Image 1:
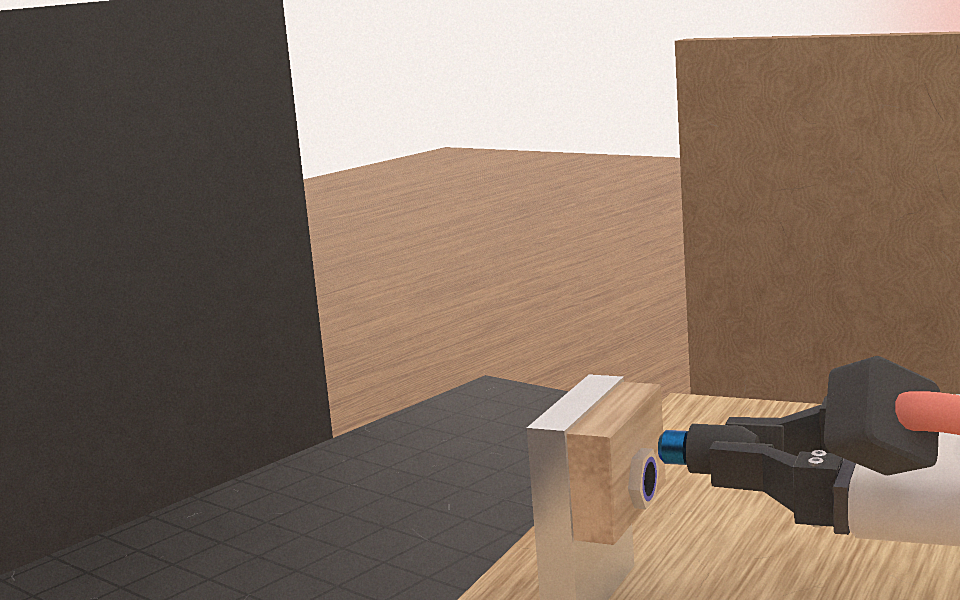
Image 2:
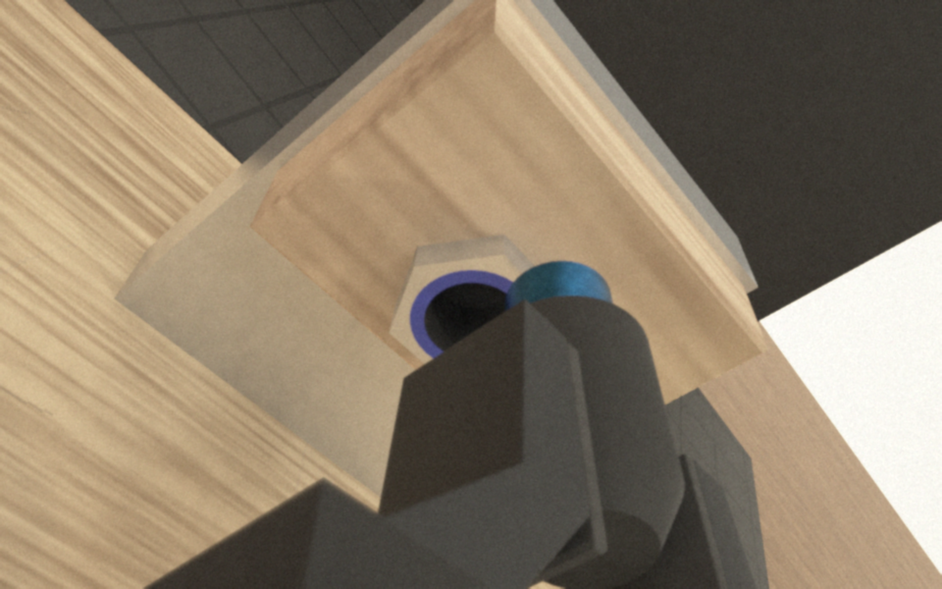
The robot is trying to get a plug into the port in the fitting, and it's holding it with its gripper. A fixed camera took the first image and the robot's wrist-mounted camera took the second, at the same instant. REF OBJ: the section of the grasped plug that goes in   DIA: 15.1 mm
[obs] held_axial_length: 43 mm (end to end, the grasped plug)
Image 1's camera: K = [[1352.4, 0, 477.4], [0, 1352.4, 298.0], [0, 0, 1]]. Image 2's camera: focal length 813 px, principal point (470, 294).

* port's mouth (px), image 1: (649, 479)
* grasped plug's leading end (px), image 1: (660, 446)
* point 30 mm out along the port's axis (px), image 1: (714, 485)
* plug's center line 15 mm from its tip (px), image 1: (694, 448)
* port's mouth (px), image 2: (473, 322)
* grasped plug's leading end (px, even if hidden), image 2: (556, 293)
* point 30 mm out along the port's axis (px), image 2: (464, 468)
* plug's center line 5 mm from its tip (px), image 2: (559, 316)
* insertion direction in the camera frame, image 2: [0.04, -0.59, 0.81]
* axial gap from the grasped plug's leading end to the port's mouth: 6 mm
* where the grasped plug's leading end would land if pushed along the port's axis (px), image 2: (555, 270)
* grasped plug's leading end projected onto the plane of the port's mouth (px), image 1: (647, 445)
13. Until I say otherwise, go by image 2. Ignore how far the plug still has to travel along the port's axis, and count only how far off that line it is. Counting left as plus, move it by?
12 mm
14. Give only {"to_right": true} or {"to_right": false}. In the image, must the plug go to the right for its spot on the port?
{"to_right": false}
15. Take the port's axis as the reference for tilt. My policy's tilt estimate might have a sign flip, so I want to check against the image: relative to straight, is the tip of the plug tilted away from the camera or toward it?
The tip is tilted toward the camera.
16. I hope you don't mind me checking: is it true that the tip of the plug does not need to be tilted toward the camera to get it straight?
Yes
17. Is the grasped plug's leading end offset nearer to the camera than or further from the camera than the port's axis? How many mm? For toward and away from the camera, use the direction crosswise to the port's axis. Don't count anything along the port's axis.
10 mm nearer
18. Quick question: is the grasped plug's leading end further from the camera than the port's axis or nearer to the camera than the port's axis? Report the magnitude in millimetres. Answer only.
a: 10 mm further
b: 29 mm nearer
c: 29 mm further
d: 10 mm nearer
d
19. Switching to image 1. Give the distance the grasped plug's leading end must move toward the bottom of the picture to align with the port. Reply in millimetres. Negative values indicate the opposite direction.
+15
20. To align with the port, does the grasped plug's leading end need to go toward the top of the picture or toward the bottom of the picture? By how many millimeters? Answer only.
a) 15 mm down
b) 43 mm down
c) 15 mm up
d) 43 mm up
a
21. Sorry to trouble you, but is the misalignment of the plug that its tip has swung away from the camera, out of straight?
No
